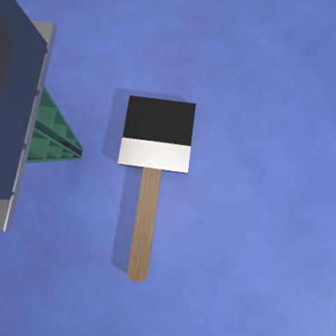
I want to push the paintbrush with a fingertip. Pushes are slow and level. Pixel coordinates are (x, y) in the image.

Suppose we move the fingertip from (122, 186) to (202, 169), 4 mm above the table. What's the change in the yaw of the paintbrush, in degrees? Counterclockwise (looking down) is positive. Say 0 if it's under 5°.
48
